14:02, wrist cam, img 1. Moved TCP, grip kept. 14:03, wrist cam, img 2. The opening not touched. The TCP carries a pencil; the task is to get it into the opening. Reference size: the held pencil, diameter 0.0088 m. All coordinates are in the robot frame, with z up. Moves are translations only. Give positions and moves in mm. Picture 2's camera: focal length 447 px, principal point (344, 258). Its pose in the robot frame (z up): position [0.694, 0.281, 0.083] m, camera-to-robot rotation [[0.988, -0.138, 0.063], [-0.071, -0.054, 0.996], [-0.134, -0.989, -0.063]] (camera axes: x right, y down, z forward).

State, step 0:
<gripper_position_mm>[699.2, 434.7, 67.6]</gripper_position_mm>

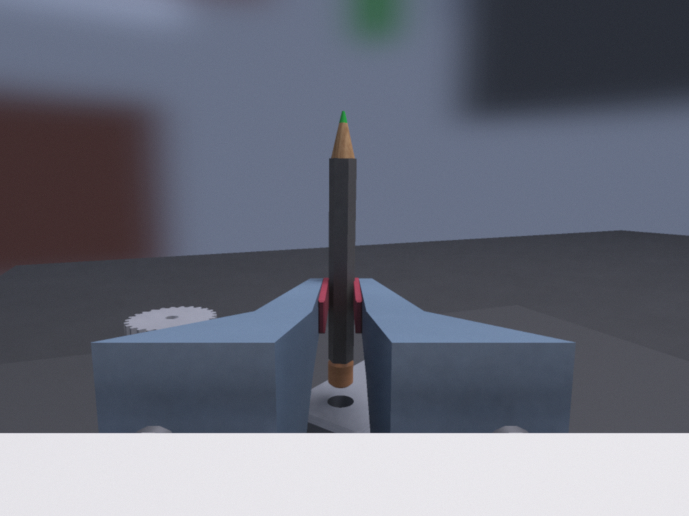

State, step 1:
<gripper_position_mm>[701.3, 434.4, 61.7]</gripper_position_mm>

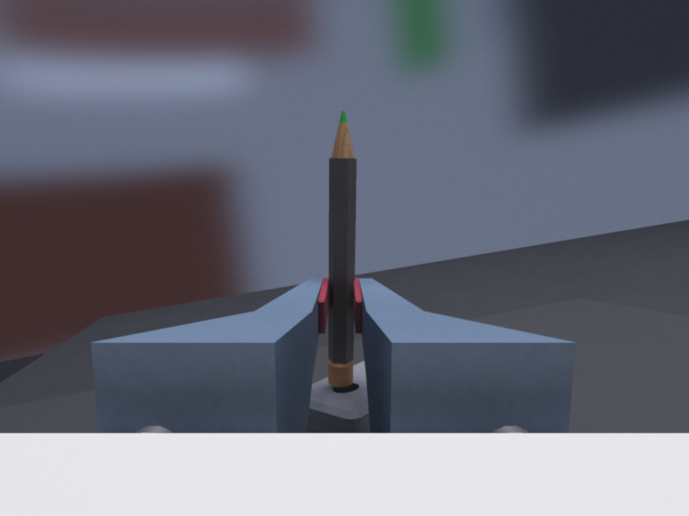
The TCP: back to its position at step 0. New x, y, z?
[699.2, 434.7, 67.6]

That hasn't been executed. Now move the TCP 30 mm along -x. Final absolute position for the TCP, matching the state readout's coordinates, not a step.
[671.3, 434.4, 61.7]
